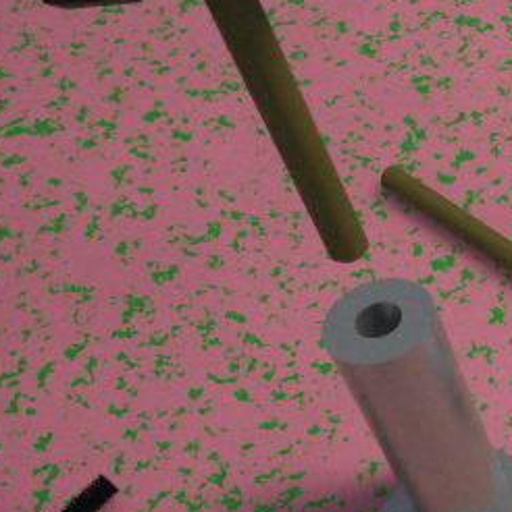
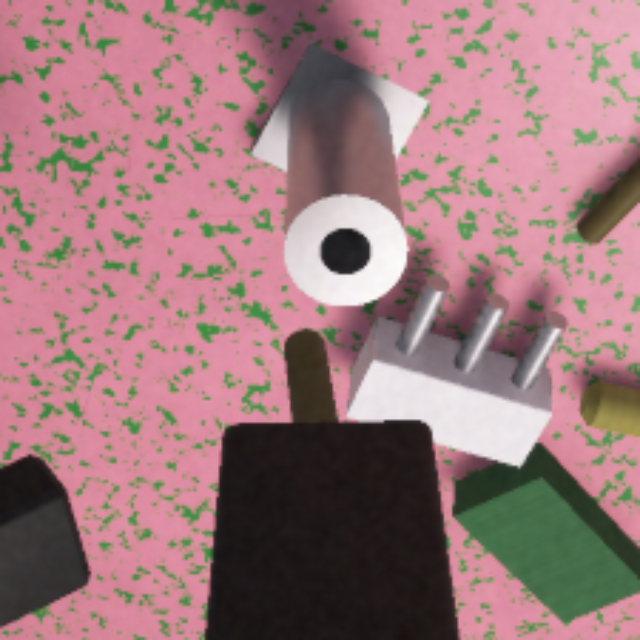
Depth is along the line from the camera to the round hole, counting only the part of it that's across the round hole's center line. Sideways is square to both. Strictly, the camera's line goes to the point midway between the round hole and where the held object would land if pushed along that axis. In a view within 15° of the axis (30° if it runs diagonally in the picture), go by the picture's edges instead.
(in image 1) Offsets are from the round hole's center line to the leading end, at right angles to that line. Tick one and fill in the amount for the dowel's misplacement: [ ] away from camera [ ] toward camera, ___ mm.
Toward camera, 7 mm
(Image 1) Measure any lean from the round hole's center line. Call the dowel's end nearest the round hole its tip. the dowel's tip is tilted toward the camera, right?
yes
